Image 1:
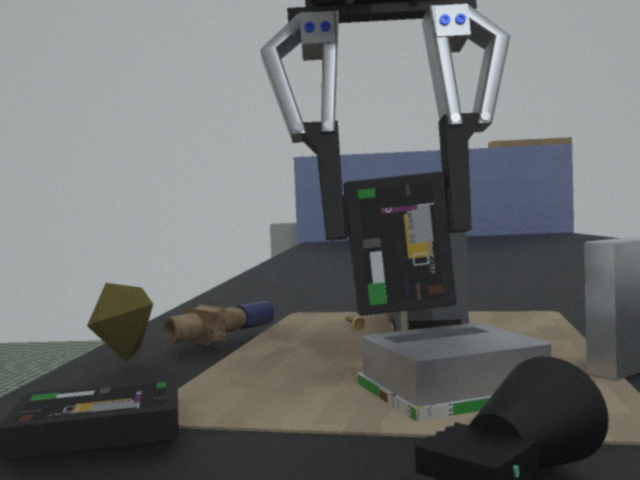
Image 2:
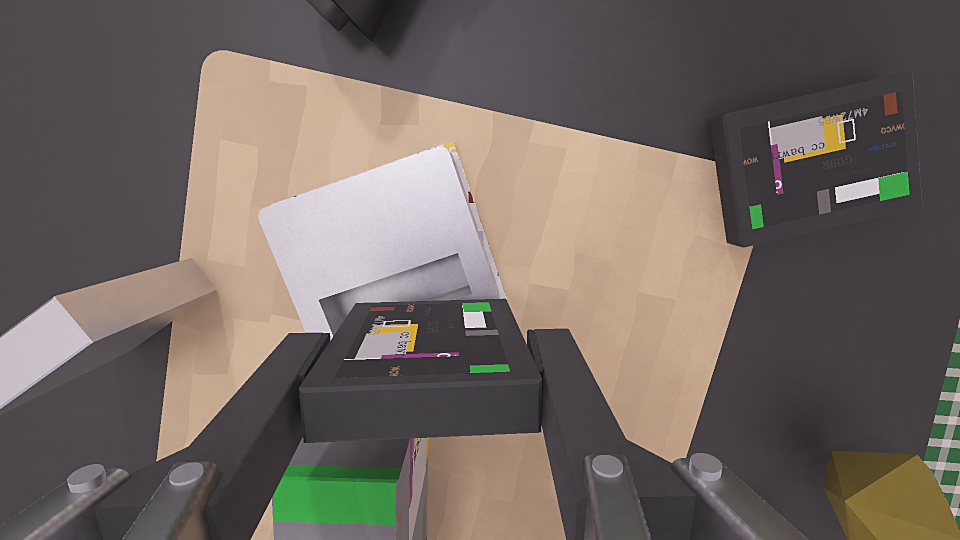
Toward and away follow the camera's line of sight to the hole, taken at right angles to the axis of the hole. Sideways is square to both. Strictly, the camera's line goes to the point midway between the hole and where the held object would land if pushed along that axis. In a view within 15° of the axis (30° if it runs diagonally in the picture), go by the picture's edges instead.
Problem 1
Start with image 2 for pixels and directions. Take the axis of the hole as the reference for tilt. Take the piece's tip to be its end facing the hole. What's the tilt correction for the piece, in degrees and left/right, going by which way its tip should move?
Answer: 4° right
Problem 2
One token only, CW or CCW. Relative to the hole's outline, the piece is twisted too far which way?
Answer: CW
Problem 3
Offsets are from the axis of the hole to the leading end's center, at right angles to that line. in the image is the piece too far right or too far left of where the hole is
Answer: too far right
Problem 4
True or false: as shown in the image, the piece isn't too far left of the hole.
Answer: True
